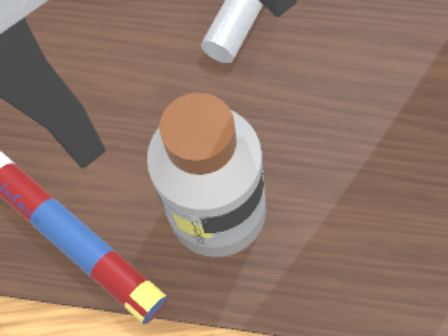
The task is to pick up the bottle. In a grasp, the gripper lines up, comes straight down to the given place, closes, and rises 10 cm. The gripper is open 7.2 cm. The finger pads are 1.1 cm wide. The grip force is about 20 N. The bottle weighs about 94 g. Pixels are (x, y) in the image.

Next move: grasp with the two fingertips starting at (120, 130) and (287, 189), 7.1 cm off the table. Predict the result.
It's held firmly, and lifts cleanly.
